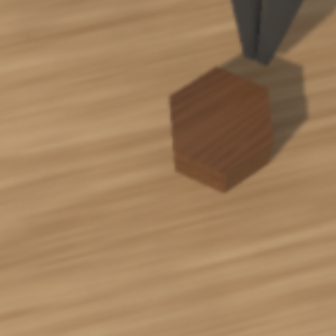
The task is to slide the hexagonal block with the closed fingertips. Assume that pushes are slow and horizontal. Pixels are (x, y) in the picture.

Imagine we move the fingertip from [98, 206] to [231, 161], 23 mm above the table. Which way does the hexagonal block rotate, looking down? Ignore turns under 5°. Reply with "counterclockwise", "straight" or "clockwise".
counterclockwise
